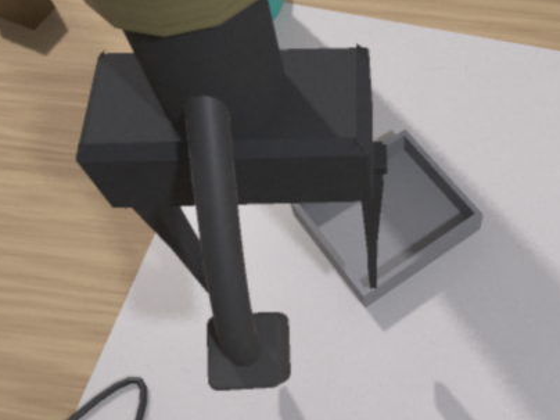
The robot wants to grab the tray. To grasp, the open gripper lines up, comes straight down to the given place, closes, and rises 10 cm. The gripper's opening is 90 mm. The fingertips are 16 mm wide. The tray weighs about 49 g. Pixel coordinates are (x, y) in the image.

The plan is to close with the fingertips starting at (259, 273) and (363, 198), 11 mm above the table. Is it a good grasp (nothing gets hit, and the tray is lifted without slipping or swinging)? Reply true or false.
true
